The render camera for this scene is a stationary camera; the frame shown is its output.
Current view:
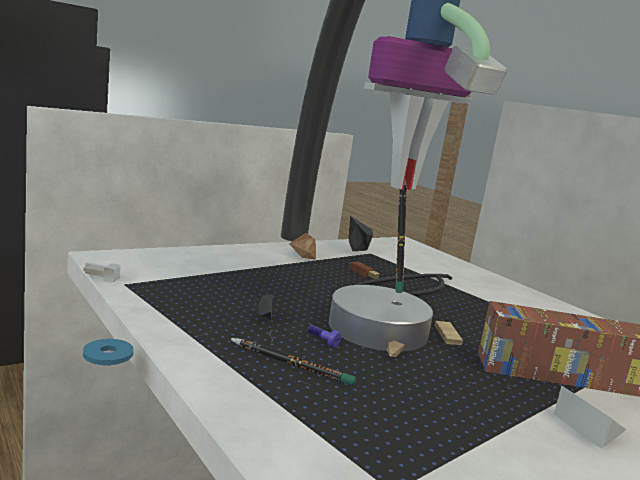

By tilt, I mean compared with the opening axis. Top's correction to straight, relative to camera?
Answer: 7° toward the camera.
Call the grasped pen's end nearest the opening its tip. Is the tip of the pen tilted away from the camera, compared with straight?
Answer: No
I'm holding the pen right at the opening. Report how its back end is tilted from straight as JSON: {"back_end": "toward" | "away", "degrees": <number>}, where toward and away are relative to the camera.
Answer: {"back_end": "away", "degrees": 7}
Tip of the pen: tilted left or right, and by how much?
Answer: Right by 8°
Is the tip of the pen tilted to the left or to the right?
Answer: The tip is tilted to the right.
